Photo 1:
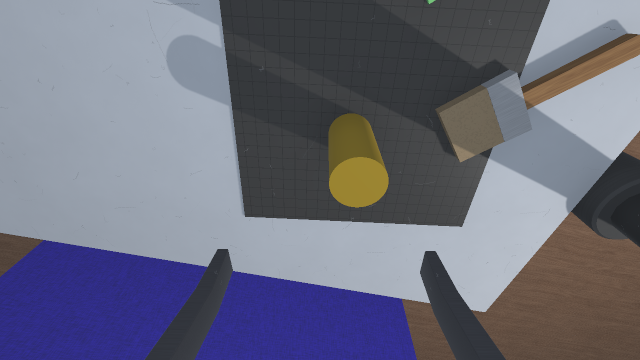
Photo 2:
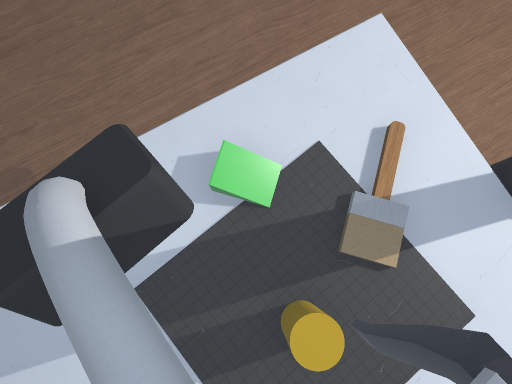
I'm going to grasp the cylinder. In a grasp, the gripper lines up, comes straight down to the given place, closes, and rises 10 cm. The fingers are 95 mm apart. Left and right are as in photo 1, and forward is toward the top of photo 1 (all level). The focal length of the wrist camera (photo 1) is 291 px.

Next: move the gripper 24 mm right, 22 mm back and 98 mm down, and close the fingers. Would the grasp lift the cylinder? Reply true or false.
true

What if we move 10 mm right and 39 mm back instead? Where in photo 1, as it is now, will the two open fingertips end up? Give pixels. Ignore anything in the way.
[259, 309] and [427, 311]

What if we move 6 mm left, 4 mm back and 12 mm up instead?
[211, 286] and [414, 289]
